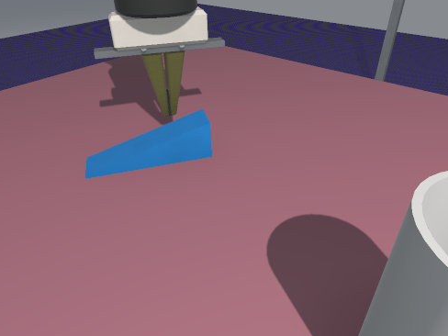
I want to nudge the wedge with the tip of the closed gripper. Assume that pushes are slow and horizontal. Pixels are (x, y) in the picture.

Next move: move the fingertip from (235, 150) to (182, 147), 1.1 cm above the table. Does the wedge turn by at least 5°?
Yes.
